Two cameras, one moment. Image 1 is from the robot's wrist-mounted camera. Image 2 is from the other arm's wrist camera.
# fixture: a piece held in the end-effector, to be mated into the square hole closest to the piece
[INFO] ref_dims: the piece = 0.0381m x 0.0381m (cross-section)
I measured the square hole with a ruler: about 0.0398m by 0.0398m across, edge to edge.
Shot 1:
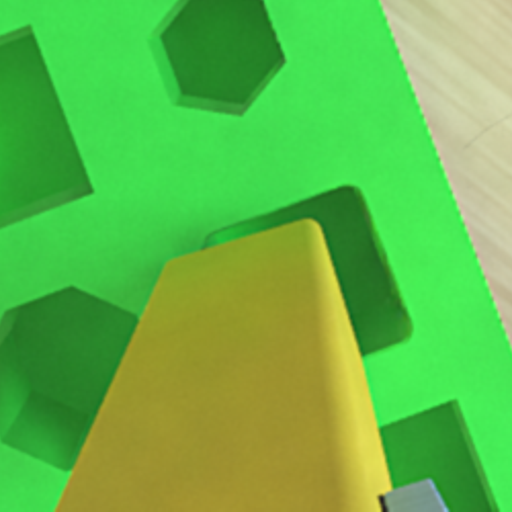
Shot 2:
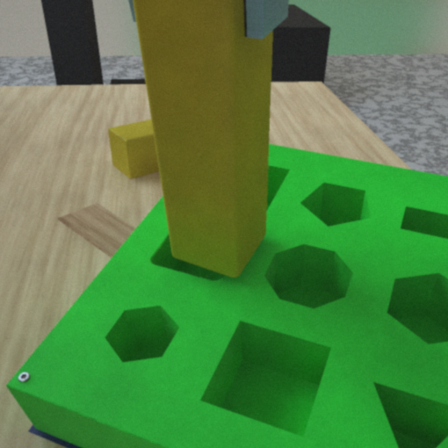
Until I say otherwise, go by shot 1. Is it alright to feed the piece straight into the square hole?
No. Twist the piece 3.5 degrees counterclockwise, as seen from its tail end. Shift the piece 11 mm right and 4 mm towards the camera. Then push it straight in.
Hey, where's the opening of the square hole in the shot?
(307, 289)
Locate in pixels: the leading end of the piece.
(262, 316)
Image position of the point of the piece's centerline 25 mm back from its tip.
(260, 355)
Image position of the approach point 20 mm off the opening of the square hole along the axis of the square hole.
(312, 315)
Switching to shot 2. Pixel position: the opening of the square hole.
(199, 246)
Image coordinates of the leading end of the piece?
(220, 244)
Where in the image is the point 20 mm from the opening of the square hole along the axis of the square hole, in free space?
(195, 217)
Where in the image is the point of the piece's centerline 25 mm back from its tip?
(218, 207)
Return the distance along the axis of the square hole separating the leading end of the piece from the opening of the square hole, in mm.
4
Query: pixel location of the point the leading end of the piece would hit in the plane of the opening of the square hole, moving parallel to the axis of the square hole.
(220, 250)
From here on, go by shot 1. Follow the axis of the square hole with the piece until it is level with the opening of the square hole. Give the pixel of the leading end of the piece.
(262, 311)
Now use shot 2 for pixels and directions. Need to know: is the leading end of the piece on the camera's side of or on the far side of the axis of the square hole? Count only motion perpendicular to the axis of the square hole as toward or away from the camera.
camera's side
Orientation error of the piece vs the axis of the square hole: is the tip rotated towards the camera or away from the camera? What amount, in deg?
0.9 degrees away
